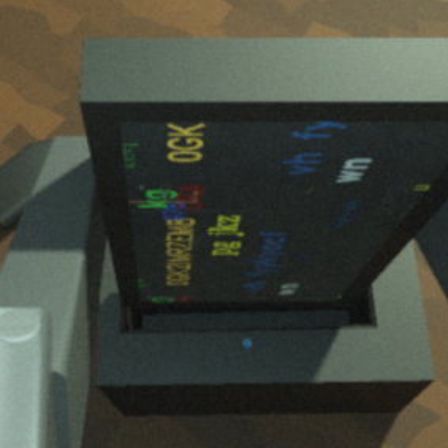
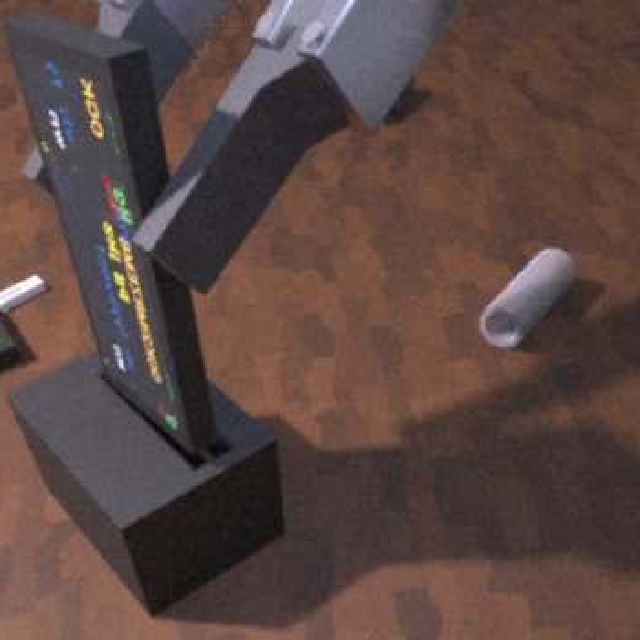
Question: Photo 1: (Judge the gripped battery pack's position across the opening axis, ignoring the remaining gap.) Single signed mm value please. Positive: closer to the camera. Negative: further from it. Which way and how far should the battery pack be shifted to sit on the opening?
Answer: 2
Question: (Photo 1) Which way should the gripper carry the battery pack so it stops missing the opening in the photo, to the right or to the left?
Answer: It should carry it to the right.
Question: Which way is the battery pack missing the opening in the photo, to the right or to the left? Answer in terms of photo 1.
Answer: It's missing it to the left.
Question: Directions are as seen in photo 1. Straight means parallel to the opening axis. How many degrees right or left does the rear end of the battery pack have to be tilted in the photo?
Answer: 5° left.
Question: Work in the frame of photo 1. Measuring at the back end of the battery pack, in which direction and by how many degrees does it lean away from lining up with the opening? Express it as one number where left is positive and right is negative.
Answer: -5°
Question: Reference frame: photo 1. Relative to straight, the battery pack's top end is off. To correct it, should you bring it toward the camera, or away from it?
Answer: away
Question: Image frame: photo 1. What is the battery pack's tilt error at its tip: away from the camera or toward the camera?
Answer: The tip is off by 2° away from the camera.
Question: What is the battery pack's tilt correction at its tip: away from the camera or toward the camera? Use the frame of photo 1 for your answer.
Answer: The tip needs 2° toward the camera.
